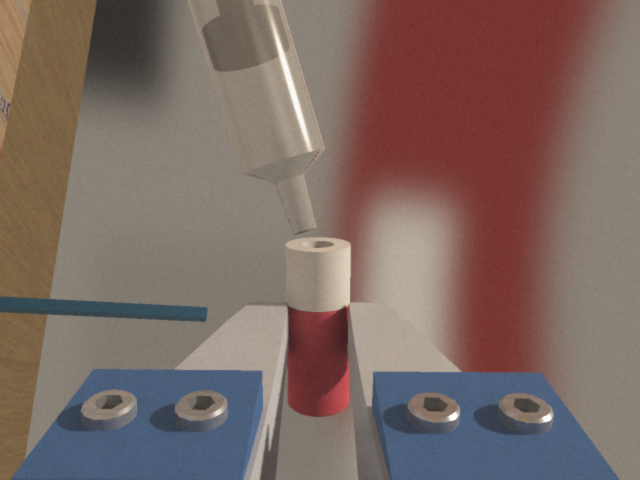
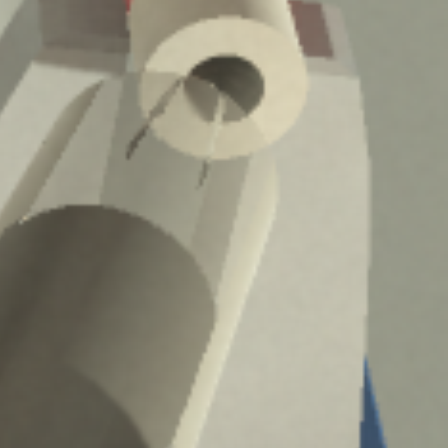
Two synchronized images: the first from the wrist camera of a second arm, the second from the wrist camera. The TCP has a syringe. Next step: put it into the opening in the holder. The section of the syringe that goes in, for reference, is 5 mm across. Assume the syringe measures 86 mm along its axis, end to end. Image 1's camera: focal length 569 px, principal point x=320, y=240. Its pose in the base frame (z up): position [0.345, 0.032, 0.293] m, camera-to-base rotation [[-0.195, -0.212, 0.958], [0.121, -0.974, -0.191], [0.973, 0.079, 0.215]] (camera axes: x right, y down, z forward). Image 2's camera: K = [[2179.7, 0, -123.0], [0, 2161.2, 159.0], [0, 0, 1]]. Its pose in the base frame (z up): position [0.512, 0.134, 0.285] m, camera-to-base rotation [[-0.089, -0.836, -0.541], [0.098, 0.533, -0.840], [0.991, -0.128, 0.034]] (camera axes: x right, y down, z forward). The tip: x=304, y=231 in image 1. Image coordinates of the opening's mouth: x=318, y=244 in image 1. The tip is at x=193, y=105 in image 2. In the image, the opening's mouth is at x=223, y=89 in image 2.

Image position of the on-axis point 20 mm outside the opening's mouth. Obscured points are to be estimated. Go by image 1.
x=318, y=123

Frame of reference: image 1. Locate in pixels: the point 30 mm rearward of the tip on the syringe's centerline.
x=251, y=55

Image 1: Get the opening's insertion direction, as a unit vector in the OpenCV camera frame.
[0.00, 0.98, 0.22]

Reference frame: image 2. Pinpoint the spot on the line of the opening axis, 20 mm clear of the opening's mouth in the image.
x=260, y=266

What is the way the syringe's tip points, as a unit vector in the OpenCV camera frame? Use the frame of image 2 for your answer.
[0.30, -0.40, 0.87]

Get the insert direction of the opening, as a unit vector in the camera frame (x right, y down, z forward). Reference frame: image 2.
[0.02, -0.54, 0.84]

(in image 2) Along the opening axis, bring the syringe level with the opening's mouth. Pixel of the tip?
x=189, y=87

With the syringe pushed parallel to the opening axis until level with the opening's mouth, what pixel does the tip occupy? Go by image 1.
x=305, y=244

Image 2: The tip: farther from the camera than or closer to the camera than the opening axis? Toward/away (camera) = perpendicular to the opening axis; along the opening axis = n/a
Closer

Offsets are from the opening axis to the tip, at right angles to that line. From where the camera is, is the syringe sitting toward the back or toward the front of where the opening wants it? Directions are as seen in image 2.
front

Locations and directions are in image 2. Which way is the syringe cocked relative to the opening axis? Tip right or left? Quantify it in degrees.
Right, 14°

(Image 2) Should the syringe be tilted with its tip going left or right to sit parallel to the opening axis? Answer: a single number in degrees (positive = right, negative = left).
-14

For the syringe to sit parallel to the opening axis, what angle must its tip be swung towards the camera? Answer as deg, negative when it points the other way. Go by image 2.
12

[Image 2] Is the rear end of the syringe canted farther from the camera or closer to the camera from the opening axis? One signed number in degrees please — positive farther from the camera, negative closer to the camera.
-12

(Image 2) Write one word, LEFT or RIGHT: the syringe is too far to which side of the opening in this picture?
LEFT

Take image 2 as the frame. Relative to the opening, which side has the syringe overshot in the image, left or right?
Left

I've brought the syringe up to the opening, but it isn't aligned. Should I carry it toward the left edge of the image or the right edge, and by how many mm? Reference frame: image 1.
The right edge, 2 mm
